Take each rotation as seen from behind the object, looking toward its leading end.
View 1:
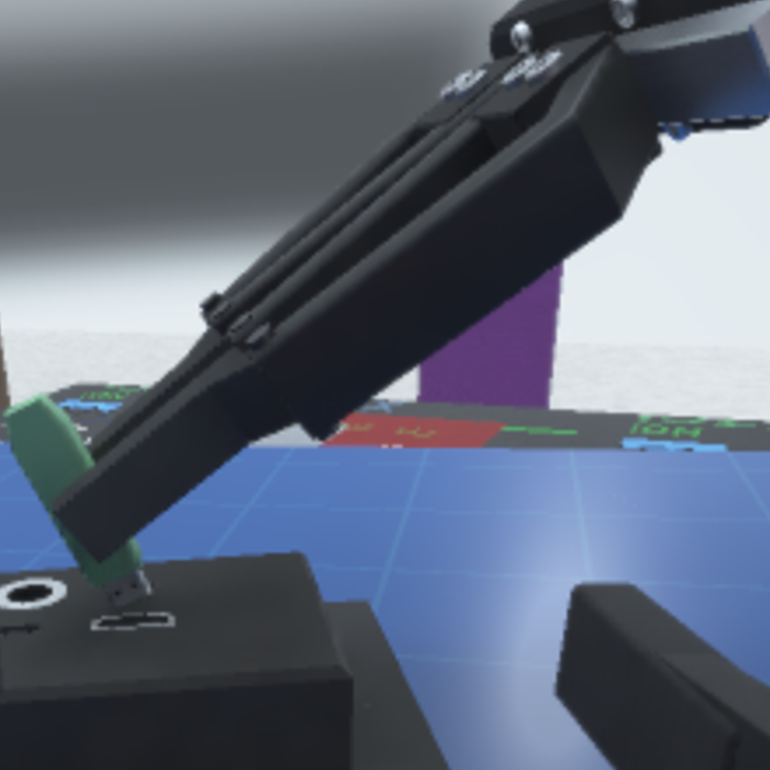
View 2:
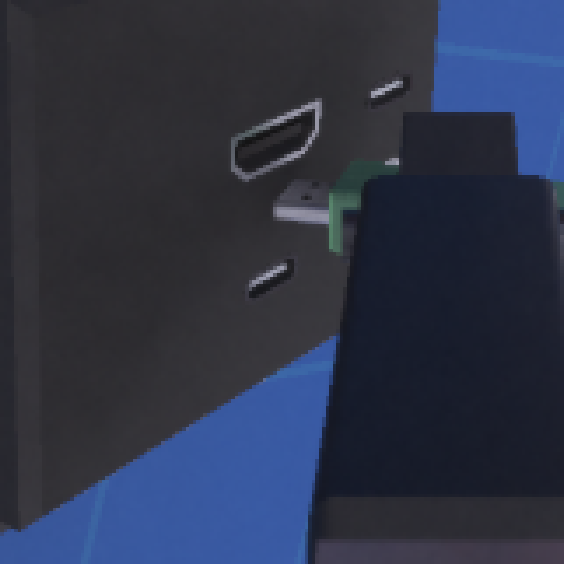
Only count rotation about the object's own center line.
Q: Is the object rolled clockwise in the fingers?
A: Yes
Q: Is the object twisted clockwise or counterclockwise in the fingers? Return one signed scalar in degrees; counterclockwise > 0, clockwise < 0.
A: -7
